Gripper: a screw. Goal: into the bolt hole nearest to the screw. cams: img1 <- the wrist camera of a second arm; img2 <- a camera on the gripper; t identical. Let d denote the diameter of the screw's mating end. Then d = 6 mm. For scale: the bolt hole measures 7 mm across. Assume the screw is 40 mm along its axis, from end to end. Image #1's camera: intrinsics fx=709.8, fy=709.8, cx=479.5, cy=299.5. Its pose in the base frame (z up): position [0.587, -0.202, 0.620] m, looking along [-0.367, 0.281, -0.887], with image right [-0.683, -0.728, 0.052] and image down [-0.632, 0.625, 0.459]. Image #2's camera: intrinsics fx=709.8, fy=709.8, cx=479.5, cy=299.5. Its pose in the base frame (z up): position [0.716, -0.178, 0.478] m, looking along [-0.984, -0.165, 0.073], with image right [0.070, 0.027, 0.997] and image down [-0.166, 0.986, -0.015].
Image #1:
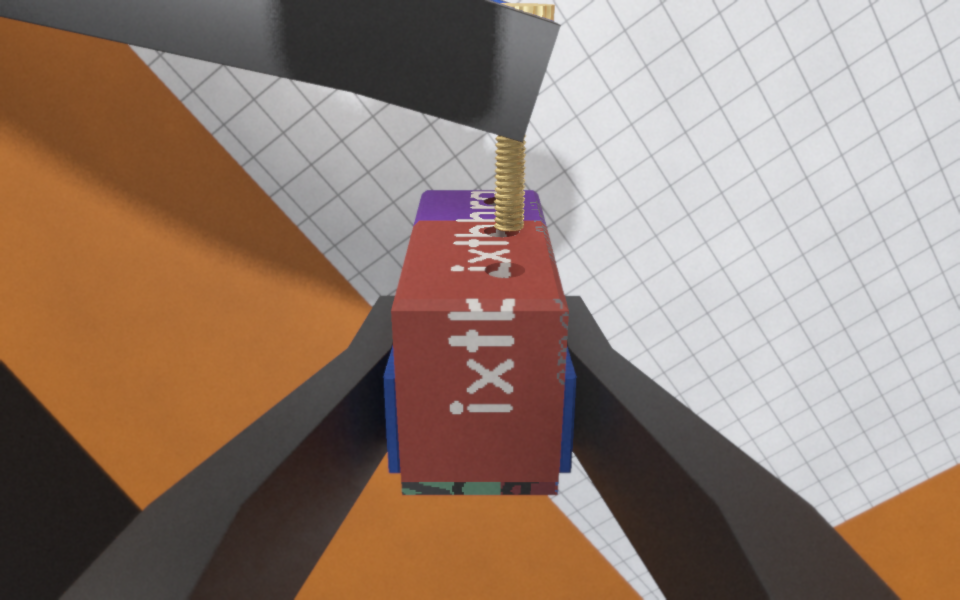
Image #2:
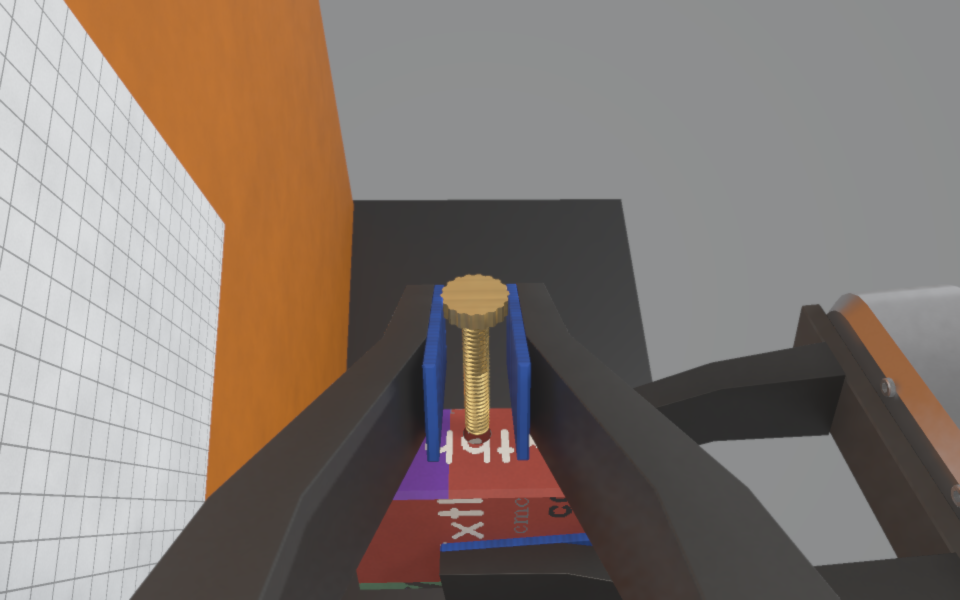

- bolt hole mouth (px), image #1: [501, 231]
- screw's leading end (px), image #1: [509, 227]
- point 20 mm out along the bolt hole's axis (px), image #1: [503, 128]
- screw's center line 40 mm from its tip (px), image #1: [513, 7]
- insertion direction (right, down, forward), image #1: [0.00, 0.91, 0.42]
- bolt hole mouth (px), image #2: [477, 433]
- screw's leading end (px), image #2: [477, 426]
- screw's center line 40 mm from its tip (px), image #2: [475, 295]
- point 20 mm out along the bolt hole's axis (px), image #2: [476, 373]
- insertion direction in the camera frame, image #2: [0.01, 0.80, 0.61]
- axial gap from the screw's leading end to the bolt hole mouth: 0.0008 m
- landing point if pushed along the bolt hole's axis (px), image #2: [477, 428]
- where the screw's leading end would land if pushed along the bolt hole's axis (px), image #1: [509, 231]
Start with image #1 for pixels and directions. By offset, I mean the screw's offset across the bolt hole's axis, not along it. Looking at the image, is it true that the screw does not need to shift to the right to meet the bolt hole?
Yes
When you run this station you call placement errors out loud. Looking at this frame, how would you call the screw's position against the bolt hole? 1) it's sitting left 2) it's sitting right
2
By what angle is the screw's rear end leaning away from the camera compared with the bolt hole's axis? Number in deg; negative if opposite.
0
